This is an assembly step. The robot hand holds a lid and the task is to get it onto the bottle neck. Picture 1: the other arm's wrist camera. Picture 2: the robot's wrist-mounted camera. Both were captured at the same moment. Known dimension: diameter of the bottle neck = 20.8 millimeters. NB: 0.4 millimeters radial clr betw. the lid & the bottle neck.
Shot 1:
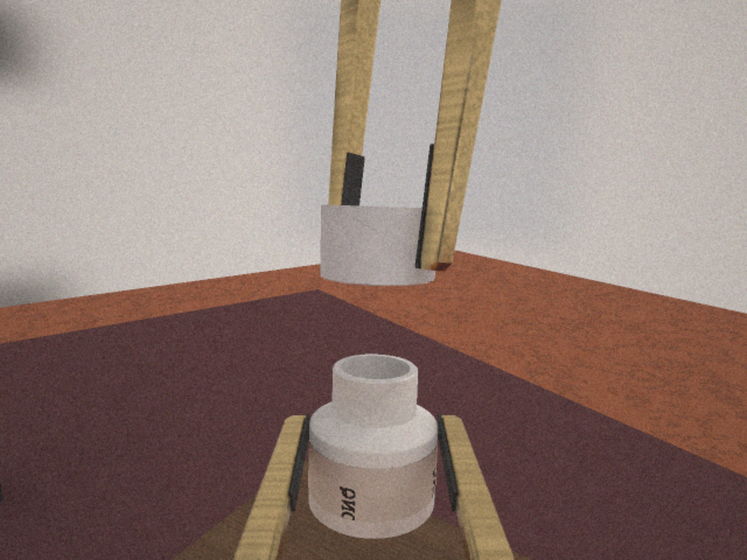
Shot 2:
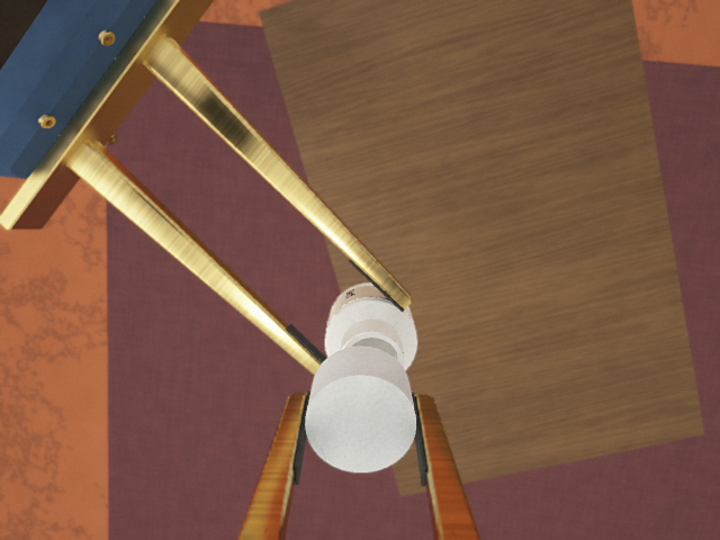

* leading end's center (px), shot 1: (377, 276)
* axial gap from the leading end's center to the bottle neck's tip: 22.9 mm
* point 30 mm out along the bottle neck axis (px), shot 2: (374, 417)
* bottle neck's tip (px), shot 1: (375, 366)
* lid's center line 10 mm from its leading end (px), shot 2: (360, 411)
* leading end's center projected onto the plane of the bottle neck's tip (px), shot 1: (374, 373)
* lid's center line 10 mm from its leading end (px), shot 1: (378, 232)
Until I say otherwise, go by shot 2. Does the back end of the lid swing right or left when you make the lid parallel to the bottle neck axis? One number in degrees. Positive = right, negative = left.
0.0
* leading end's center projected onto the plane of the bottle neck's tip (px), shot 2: (361, 352)
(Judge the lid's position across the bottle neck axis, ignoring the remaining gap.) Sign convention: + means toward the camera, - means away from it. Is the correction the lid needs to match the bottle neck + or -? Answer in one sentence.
The correction is -.
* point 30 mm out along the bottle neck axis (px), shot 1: (379, 243)
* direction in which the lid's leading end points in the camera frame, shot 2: [0.01, -0.26, 0.96]
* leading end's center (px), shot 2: (361, 390)
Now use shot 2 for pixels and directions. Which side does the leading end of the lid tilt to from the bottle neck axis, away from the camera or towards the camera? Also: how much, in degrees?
0.0°
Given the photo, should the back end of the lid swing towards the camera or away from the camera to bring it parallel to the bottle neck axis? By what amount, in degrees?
0.0°
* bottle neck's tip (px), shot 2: (371, 362)
